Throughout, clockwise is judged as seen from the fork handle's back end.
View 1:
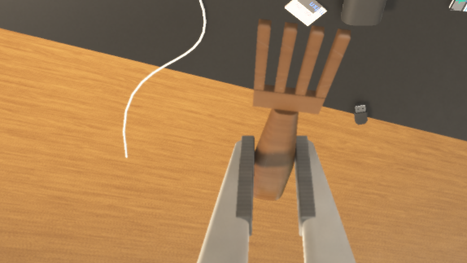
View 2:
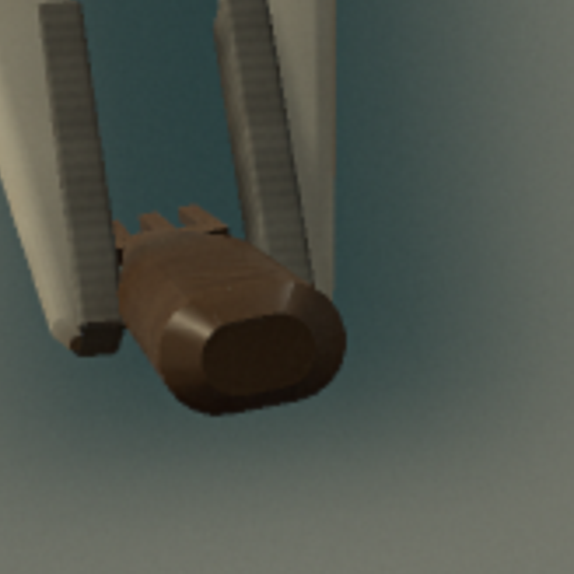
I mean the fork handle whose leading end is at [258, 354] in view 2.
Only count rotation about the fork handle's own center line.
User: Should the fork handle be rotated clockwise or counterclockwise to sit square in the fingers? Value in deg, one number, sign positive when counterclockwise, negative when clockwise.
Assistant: 6
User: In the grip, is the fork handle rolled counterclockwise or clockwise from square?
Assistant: clockwise
